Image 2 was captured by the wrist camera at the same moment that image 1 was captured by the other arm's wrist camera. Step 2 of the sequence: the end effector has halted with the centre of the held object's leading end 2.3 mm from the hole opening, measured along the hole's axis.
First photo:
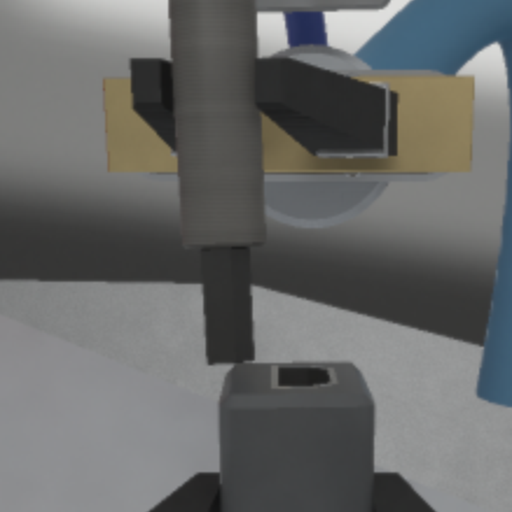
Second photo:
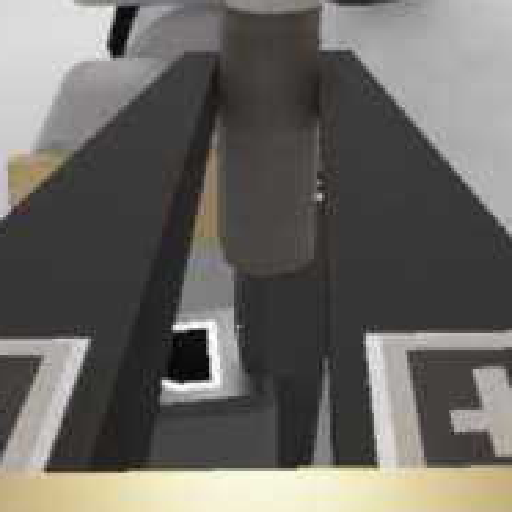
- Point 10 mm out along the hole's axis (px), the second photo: (181, 295)

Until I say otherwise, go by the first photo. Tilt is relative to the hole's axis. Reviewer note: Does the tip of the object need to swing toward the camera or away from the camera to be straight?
The tip needs to swing 4° away from the camera.

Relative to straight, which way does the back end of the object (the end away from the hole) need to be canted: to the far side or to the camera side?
Camera side

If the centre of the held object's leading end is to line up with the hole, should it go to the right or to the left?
Right

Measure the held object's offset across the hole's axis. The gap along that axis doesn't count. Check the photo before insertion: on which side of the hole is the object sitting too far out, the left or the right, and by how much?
The left, 11.8 mm
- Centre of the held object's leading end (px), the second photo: (262, 349)
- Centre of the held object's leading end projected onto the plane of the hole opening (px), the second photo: (263, 362)

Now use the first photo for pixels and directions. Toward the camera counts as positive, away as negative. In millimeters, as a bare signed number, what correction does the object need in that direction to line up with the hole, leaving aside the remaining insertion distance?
3.9

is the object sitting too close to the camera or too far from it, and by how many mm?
too far from the camera, 3.9 mm
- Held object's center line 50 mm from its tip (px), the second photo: (268, 36)
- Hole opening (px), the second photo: (184, 355)
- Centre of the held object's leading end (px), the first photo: (230, 358)
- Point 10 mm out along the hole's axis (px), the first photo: (303, 314)
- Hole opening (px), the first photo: (303, 376)
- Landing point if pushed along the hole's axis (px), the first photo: (230, 372)

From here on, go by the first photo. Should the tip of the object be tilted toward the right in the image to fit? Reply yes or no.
no

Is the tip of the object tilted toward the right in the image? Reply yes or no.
yes

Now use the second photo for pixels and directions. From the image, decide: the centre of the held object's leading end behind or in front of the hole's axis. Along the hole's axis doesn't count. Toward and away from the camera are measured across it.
In front

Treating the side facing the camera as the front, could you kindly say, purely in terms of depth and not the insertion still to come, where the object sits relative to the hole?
In front of it
